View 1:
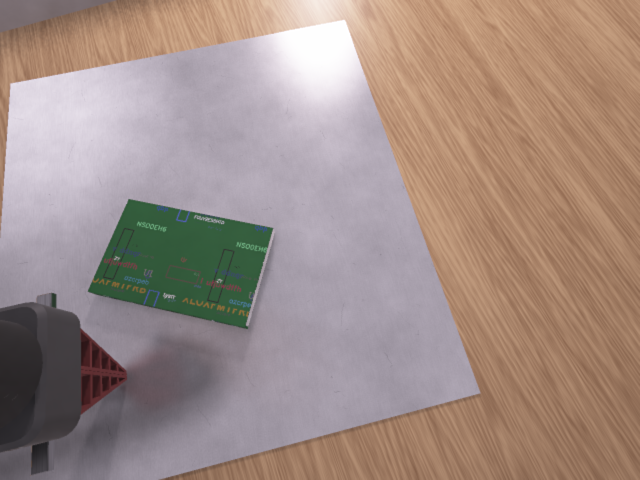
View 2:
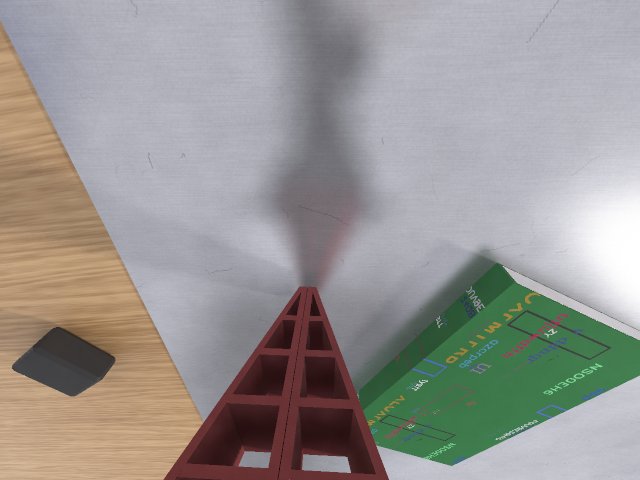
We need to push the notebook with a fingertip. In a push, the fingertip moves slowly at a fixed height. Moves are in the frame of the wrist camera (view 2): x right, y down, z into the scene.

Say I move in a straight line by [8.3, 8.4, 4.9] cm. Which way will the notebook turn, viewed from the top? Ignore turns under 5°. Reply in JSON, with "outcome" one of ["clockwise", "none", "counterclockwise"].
{"outcome": "counterclockwise"}
